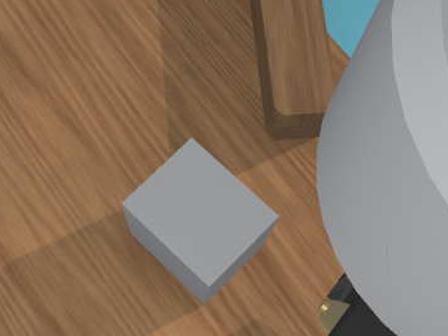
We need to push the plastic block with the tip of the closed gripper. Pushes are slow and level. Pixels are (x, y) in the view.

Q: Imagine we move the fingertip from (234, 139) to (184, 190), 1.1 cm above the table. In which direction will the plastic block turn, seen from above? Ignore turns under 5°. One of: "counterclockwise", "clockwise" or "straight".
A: counterclockwise
